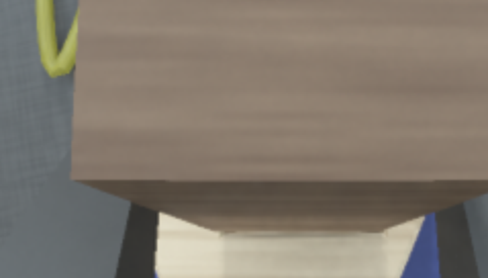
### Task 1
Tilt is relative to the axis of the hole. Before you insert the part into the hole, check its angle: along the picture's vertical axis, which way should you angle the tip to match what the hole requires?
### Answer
Up
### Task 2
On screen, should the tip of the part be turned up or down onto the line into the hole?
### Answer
up
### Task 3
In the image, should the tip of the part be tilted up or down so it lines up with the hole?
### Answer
up
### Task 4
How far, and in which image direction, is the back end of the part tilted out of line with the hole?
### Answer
7° to the right
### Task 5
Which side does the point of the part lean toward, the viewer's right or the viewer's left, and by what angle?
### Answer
The viewer's left, 7°
